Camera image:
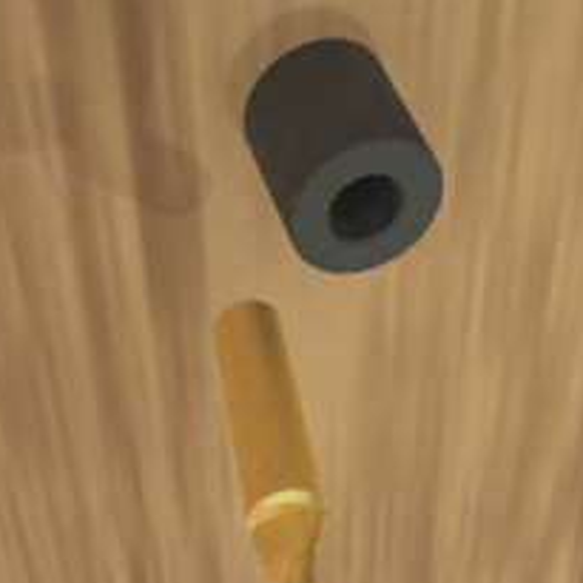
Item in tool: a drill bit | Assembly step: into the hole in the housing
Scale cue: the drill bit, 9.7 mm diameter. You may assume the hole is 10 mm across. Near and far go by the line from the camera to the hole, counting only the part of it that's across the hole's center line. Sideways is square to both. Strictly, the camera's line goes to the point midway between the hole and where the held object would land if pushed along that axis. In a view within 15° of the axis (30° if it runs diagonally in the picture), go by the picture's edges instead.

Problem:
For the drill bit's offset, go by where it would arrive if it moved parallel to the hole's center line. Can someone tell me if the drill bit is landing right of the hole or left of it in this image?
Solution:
It's landing left of it.
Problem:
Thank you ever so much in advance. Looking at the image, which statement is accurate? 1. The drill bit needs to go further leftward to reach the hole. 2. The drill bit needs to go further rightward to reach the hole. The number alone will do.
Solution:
2
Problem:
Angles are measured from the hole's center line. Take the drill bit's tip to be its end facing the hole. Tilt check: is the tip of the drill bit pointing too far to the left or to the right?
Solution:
right
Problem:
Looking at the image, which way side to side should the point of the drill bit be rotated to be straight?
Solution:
Left
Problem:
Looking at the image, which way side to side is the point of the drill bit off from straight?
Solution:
Right
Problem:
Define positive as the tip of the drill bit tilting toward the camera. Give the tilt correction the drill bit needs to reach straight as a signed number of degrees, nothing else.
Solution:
3
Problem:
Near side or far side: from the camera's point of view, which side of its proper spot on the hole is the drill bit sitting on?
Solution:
Far side
